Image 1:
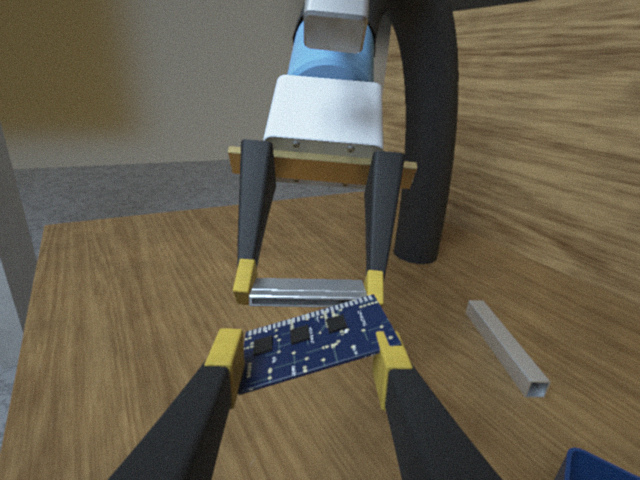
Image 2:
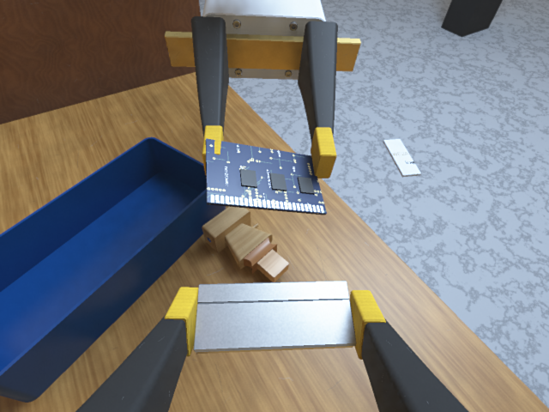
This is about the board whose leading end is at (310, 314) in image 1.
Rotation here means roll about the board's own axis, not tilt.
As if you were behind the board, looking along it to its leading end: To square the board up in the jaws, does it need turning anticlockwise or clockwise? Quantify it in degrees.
Clockwise, 17 degrees

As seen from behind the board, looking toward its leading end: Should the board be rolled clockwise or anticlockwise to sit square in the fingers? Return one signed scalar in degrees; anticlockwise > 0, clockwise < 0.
-17

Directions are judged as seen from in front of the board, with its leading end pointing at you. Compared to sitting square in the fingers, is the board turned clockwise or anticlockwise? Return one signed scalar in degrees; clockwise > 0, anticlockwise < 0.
17

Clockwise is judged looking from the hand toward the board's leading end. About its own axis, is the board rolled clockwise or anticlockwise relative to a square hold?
Anticlockwise
